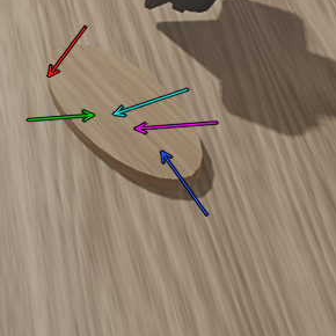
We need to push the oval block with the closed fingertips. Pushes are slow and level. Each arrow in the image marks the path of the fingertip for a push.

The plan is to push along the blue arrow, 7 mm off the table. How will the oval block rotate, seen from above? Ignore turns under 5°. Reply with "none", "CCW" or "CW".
none
